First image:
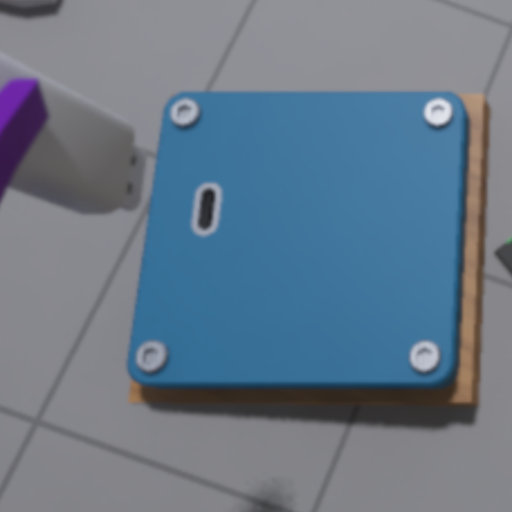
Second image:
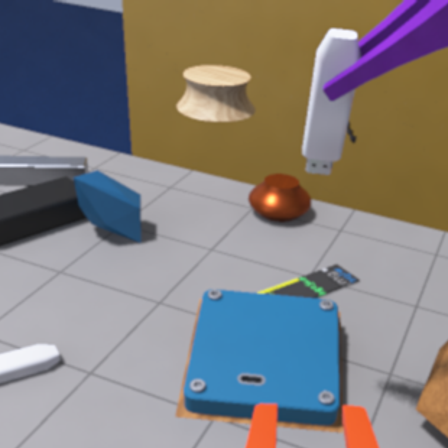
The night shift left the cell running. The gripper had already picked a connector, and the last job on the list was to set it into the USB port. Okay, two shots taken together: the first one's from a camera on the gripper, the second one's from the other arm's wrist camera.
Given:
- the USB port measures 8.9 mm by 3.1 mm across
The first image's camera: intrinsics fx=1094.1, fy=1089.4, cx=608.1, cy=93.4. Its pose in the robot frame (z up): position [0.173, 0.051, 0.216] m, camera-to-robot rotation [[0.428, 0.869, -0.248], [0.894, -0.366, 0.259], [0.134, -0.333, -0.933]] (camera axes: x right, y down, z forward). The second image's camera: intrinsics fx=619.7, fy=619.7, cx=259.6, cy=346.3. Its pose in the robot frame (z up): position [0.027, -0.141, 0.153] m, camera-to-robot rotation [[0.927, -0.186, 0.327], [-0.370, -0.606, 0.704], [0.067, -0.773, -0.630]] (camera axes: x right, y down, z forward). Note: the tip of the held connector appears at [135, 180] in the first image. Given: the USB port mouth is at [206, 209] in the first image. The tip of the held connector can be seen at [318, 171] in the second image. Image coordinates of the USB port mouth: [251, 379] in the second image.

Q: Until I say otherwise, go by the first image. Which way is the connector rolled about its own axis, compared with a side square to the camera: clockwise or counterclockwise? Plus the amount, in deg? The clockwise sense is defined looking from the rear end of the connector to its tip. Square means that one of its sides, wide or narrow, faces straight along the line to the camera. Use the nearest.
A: 23.7° counterclockwise
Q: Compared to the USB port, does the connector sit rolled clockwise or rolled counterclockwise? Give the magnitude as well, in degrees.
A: 0.0°
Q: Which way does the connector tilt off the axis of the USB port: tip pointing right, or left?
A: Right
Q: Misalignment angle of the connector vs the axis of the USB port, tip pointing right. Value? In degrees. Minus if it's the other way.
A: 6.9
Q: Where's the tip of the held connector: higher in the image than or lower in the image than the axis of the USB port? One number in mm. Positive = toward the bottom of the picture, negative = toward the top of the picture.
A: 16.1
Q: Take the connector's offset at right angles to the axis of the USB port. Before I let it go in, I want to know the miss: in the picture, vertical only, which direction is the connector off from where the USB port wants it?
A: Down
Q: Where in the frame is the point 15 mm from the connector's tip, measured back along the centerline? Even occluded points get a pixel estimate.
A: [68, 150]
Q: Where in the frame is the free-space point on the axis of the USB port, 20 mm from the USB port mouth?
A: [170, 184]
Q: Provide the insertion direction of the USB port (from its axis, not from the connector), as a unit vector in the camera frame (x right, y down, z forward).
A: [0.00, 0.34, 0.94]
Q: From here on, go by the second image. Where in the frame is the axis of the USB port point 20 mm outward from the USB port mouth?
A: [254, 345]
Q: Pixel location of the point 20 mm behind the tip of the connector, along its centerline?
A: [327, 117]
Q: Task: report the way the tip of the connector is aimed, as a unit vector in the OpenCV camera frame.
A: [-0.07, 0.59, 0.81]
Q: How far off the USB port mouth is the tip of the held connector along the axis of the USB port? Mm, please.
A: 82.4 mm
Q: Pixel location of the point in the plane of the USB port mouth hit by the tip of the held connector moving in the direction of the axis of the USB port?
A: [293, 344]
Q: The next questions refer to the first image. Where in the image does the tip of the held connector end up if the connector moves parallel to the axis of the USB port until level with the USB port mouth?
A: [302, 287]
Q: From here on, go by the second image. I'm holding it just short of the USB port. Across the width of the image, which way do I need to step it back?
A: To the left.
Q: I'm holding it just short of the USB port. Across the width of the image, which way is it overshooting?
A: To the right.
